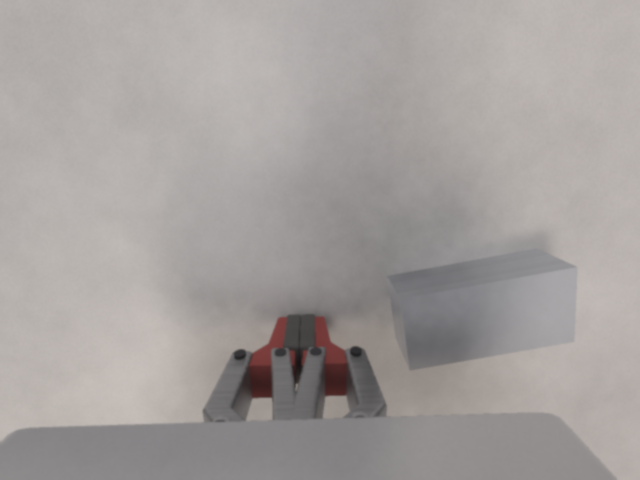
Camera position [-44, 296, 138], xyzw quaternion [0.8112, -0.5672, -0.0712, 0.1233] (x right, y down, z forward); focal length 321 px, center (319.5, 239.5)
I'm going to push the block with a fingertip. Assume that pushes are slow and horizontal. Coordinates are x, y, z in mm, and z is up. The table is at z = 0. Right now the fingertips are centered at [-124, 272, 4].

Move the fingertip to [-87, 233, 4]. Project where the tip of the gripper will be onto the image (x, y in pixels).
[408, 288]

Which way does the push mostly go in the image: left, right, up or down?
right

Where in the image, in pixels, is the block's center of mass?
[475, 307]

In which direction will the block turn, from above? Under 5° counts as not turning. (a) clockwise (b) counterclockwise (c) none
a
